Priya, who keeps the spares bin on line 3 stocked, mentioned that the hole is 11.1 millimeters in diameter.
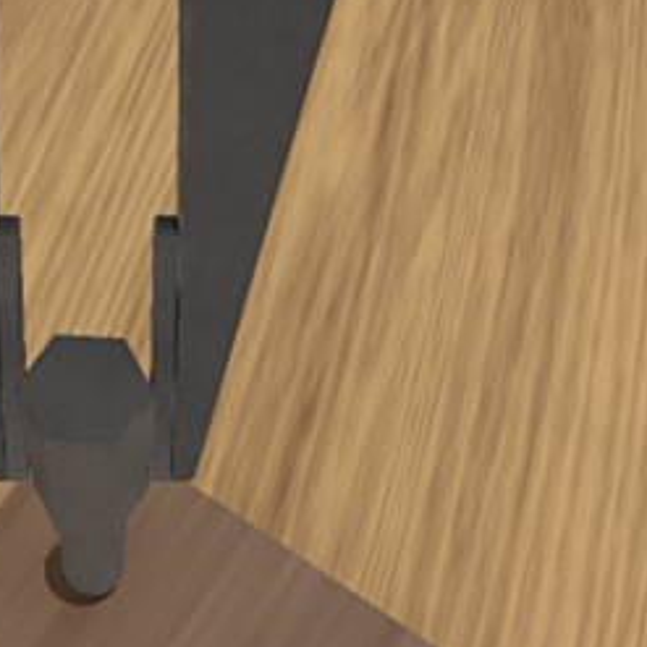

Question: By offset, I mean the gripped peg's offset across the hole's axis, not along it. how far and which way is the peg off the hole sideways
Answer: 1.6 mm right
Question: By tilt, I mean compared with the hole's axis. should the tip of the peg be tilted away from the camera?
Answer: no
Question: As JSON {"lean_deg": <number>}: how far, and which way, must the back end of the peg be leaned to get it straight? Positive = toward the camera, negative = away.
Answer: {"lean_deg": -4}
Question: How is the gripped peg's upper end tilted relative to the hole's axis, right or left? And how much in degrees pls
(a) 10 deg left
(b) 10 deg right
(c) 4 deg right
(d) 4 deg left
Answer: d
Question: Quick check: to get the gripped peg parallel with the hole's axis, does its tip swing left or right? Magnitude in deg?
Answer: left, 4 deg
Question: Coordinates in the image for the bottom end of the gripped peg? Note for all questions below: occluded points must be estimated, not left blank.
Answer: (94, 567)
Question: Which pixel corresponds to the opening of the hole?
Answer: (82, 569)
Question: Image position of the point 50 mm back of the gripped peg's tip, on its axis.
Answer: (88, 449)
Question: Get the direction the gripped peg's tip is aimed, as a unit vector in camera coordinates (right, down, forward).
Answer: [0.02, 0.31, 0.95]
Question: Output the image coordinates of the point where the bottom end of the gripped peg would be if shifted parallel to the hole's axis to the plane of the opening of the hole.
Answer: (93, 570)
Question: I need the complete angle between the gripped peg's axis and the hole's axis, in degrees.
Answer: 6 deg
